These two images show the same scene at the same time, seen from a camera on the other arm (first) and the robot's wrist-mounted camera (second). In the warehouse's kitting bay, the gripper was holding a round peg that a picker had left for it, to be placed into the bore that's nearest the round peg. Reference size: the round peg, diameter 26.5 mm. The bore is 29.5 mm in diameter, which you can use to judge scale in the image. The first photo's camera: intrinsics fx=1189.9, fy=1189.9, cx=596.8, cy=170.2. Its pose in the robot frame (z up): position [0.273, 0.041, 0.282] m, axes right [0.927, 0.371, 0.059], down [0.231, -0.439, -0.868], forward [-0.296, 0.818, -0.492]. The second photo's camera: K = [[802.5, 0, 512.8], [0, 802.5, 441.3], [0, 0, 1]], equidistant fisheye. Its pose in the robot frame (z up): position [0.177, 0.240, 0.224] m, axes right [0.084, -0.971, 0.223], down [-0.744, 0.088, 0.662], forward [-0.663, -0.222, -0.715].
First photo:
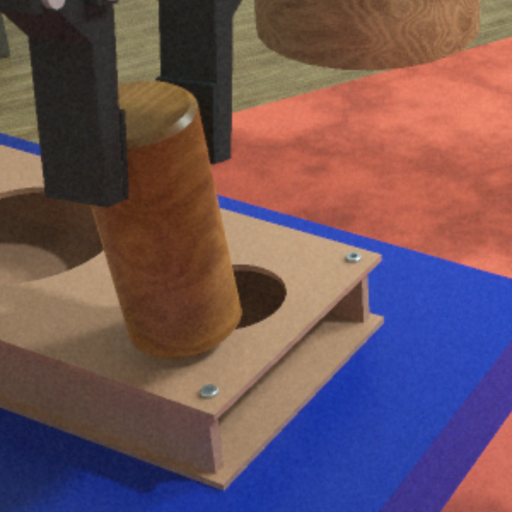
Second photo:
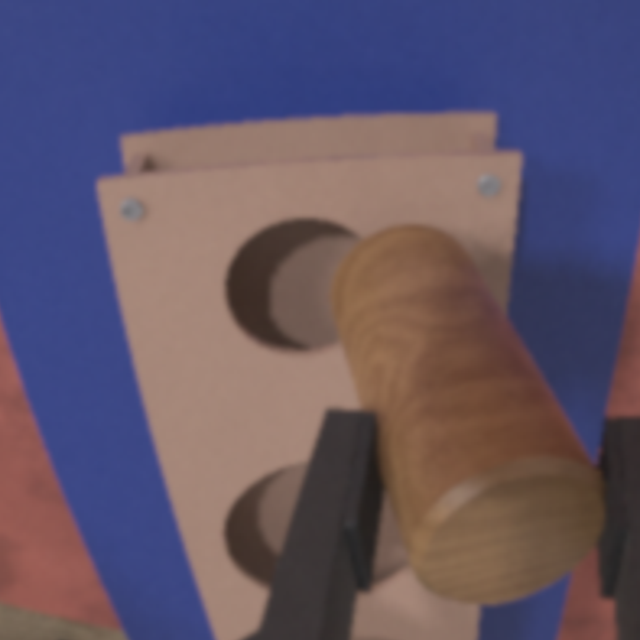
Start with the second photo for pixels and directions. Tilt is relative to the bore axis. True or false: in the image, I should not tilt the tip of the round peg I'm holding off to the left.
True
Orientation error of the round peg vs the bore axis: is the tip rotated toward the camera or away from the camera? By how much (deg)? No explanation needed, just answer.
toward, 1°
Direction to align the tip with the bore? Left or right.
left
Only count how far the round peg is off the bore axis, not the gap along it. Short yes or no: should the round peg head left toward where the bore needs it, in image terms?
Yes
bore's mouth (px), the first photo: [227, 296]
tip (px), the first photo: [186, 324]
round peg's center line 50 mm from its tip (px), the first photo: [144, 155]
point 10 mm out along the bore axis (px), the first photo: [224, 264]
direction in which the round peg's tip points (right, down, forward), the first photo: [-0.01, 0.82, 0.58]
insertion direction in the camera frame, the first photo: [-0.06, 0.87, 0.49]
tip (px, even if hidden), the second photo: [401, 286]
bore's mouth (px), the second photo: [304, 290]
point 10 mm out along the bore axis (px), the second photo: [305, 320]
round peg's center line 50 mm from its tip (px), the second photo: [486, 477]
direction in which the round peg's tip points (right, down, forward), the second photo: [-0.33, -0.65, 0.68]
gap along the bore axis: 4 mm
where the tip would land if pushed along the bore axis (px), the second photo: [399, 276]
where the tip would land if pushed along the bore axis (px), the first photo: [187, 335]
